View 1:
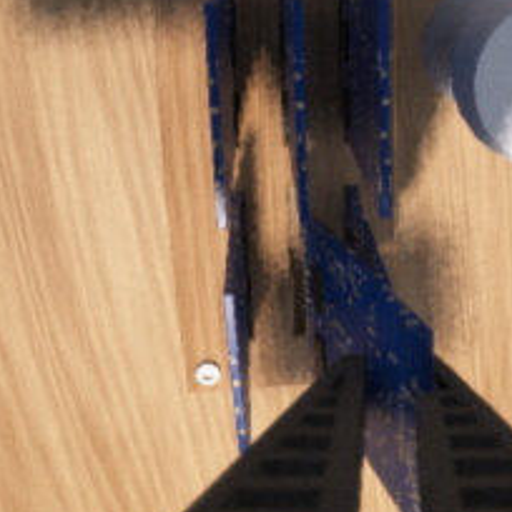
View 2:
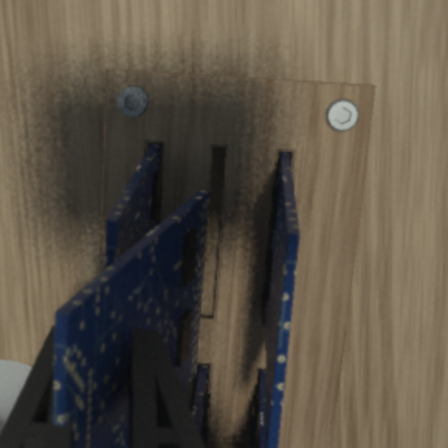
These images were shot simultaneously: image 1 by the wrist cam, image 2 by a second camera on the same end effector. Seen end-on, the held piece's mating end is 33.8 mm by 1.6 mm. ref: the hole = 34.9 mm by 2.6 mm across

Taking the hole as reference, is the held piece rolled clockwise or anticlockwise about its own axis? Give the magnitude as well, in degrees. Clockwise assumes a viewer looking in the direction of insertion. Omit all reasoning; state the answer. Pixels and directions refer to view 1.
0 degrees
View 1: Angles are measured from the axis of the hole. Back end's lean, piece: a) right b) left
a
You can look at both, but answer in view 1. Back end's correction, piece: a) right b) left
b
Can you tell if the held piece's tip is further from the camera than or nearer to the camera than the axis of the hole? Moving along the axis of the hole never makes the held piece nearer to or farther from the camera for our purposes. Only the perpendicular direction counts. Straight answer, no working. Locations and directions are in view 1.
nearer
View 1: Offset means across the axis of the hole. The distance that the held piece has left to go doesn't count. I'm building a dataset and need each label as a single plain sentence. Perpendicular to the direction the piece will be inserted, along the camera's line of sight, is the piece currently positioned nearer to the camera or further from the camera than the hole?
It is positioned nearer to the camera.
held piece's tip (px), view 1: [308, 290]
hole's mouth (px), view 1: [297, 263]
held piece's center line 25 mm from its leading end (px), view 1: [345, 339]
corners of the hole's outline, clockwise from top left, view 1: [287, 188], [299, 187], [306, 334], [295, 335]
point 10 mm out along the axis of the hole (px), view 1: [299, 280]
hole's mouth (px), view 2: [213, 236]
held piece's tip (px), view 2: [198, 284]
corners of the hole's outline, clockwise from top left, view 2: [212, 147], [226, 148], [213, 320], [200, 319]
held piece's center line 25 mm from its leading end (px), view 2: [155, 334]
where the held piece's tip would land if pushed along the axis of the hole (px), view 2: [205, 248]
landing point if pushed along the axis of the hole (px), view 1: [302, 252]
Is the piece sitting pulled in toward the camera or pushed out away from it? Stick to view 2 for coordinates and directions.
Pushed out away from the camera, 2.7 mm.
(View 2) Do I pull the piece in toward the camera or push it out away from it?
Pull it in toward the camera, 2.7 mm.
